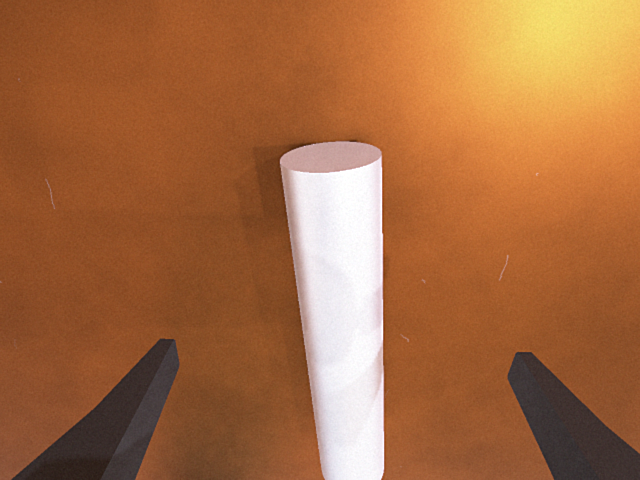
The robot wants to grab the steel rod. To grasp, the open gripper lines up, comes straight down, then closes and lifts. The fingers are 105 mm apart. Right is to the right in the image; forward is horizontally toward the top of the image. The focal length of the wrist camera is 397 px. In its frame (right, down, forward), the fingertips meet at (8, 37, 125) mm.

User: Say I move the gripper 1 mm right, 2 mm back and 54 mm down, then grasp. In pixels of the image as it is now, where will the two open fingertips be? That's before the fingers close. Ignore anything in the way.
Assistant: (221, 264) and (462, 273)

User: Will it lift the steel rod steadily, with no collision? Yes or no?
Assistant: No

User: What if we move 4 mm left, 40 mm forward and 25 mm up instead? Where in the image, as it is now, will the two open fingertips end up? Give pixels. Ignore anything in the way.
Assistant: (86, 298) and (583, 316)

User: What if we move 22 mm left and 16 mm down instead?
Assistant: (129, 318) and (430, 329)

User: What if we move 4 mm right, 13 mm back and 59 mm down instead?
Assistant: (233, 279) and (462, 287)
